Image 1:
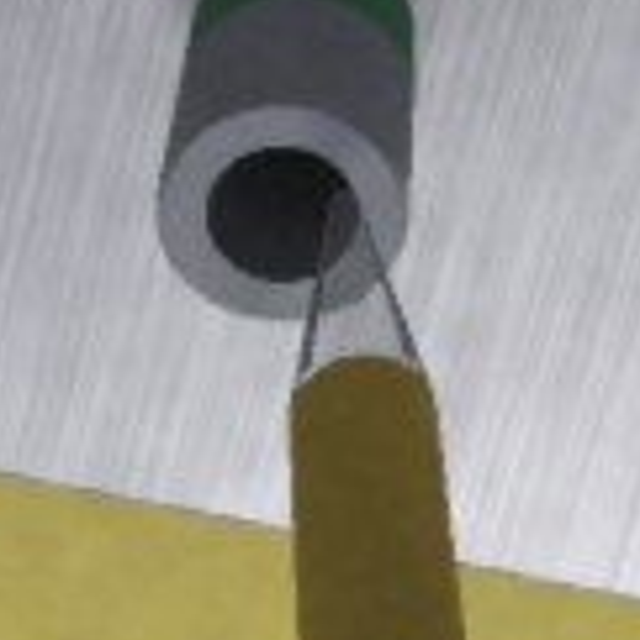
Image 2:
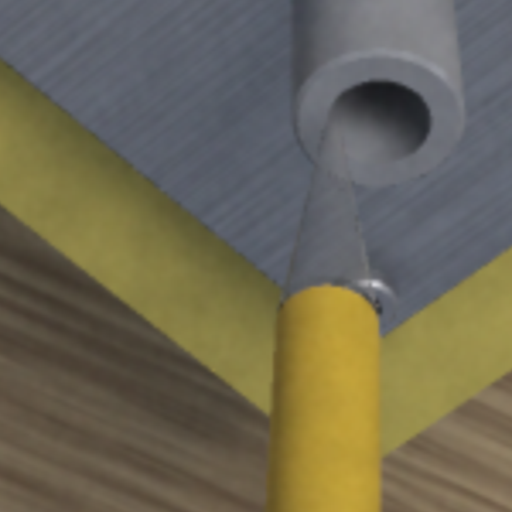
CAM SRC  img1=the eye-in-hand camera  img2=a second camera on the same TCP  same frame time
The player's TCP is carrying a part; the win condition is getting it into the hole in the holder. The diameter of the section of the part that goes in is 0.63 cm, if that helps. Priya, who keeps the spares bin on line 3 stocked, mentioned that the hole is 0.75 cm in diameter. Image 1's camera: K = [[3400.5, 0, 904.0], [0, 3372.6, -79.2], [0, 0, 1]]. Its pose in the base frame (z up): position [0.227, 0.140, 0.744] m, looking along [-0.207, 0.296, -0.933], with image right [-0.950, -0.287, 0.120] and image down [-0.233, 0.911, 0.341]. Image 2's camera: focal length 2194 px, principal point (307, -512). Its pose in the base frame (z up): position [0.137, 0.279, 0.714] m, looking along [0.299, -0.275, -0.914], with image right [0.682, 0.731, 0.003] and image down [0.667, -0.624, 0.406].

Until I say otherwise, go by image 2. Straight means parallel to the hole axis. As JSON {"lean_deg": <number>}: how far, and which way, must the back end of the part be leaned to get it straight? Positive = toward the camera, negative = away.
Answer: {"lean_deg": -5}
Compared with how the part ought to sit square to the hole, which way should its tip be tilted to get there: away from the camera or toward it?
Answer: Toward it
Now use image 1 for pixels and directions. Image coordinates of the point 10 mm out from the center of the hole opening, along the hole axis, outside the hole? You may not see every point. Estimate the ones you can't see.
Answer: (271, 304)
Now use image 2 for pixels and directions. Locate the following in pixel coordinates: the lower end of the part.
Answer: (332, 131)
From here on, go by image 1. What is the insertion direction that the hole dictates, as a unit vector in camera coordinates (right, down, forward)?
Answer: [-0.12, -0.34, 0.93]
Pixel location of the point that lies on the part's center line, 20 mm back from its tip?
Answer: (362, 412)
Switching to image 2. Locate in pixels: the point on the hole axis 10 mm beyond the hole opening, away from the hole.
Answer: (383, 221)
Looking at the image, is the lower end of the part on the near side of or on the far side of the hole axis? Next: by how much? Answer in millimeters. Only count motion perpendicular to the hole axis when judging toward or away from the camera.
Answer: 0.6 mm to the near side
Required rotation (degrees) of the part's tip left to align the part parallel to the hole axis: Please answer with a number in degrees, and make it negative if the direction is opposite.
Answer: 1
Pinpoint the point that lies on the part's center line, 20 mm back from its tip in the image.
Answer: (327, 323)
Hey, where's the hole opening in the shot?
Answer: (379, 122)
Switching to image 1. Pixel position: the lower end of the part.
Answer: (344, 199)
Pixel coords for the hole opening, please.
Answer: (282, 214)
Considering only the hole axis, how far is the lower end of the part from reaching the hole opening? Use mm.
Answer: 1.5 mm
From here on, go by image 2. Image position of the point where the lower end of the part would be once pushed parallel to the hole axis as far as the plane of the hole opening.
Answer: (331, 117)
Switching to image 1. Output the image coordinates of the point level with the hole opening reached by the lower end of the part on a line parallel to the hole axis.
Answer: (345, 187)
